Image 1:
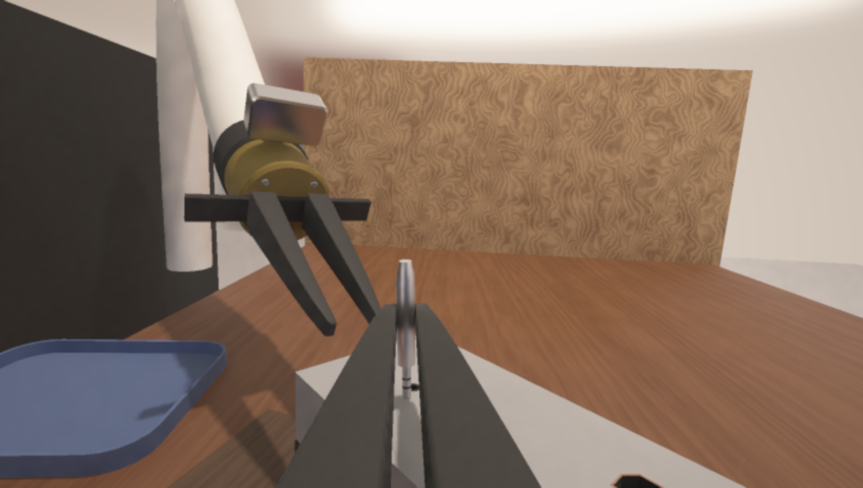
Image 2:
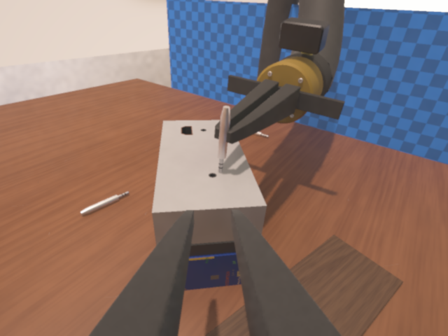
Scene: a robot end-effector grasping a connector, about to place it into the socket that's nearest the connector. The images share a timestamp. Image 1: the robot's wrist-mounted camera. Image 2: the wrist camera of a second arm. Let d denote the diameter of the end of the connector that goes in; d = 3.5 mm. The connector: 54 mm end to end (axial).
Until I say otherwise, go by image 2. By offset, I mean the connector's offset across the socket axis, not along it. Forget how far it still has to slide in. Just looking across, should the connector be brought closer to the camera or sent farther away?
closer
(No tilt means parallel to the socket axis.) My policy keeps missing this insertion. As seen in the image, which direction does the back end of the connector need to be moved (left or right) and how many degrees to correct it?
Left, 2 degrees
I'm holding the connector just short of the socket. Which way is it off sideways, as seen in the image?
Right.
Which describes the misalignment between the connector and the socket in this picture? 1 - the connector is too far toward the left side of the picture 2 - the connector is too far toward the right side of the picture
2
